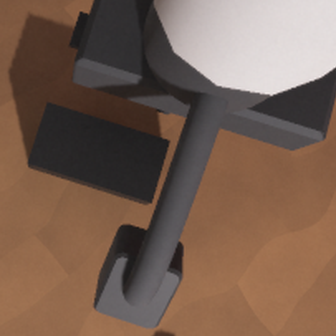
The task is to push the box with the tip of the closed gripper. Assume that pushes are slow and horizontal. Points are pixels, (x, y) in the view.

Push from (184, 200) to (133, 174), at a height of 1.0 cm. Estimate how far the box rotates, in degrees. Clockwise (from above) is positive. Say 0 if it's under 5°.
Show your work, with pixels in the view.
In the view, it goes mostly left.
The center of mass is at (97, 154).
The push's line passes through the center of mass.
Pushing left, through the center of mass, slides it with almost no turn.
Answer: 0
